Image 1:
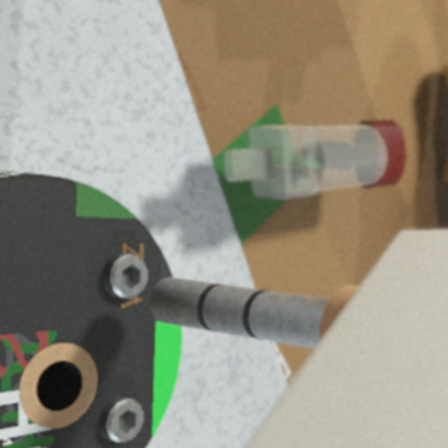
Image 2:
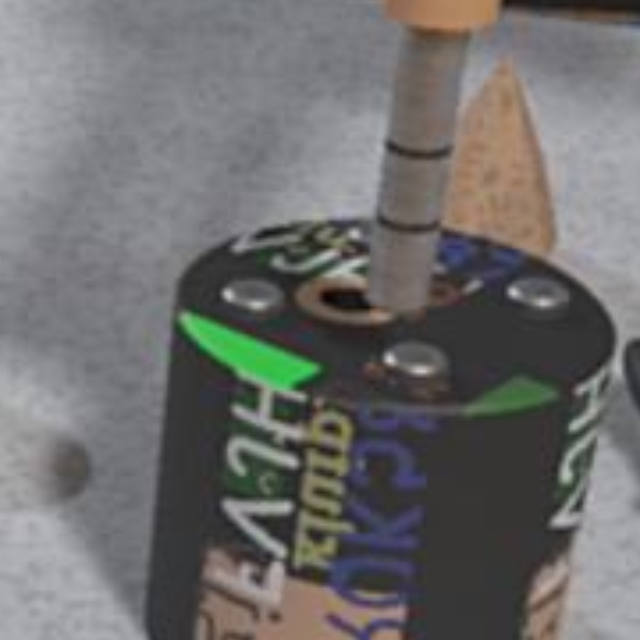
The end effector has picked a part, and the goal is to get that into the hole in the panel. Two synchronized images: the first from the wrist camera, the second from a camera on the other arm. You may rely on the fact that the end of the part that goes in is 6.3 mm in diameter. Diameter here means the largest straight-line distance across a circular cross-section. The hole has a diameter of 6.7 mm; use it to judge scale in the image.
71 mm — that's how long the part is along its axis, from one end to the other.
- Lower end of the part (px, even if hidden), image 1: [163, 299]
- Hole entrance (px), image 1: [59, 385]
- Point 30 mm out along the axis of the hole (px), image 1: [241, 424]
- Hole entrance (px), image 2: [349, 299]
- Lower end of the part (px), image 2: [395, 305]
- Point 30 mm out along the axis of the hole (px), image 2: [387, 22]
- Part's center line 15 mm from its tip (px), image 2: [416, 162]
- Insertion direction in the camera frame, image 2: [-0.03, 0.84, 0.55]
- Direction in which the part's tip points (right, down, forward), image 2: [-0.03, 0.84, 0.55]
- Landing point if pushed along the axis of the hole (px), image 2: [386, 366]
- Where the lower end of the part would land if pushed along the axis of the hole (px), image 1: [127, 294]
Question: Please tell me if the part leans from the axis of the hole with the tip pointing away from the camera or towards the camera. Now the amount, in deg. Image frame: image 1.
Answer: 0.0 deg
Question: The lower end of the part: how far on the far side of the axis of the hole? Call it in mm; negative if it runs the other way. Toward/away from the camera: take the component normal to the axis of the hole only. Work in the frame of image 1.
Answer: +7.0
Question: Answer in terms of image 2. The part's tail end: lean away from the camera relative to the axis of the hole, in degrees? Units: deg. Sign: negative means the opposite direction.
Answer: 0.0
